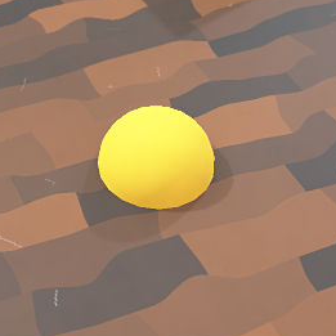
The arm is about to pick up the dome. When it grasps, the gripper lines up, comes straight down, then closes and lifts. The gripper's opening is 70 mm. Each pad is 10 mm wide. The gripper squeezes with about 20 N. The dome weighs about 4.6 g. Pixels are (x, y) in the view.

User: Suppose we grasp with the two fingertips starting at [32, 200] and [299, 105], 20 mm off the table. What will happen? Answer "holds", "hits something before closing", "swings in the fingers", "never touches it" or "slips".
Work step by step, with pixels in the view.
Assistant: Way in: clear.
Between the pads: nothing. They close 7 mm short of it.
Answer: never touches it
